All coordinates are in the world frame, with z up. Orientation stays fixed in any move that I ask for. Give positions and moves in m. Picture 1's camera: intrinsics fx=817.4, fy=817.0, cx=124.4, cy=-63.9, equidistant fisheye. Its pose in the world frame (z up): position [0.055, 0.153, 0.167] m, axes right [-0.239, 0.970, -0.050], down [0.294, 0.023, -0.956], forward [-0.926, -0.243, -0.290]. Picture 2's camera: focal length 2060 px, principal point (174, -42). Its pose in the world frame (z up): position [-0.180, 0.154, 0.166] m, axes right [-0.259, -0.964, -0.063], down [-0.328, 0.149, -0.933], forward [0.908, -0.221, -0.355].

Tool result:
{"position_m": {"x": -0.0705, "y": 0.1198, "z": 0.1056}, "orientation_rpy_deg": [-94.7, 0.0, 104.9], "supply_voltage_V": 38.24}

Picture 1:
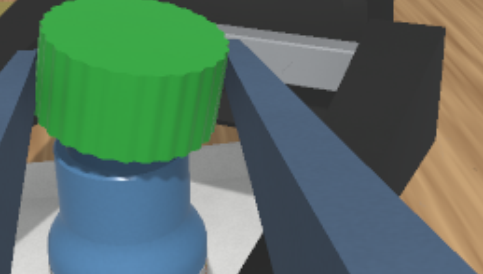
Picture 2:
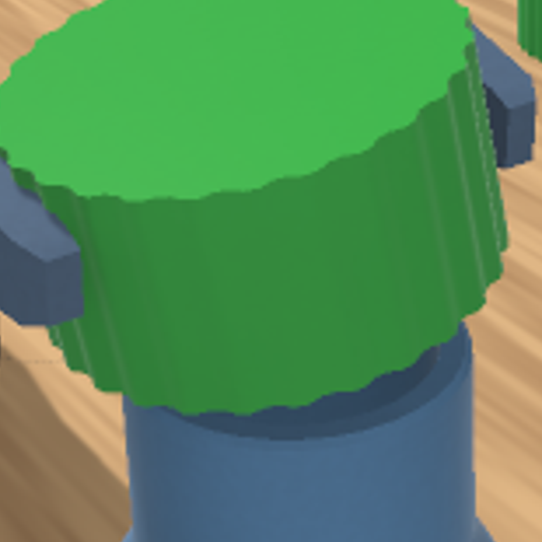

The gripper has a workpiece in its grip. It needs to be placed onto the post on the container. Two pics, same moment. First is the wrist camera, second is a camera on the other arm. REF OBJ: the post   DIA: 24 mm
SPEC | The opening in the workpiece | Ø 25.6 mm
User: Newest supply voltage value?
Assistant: 38.24 V

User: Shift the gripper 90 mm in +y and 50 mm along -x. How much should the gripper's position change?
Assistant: {"x": -0.0500, "y": 0.0900, "z": 0.0000}
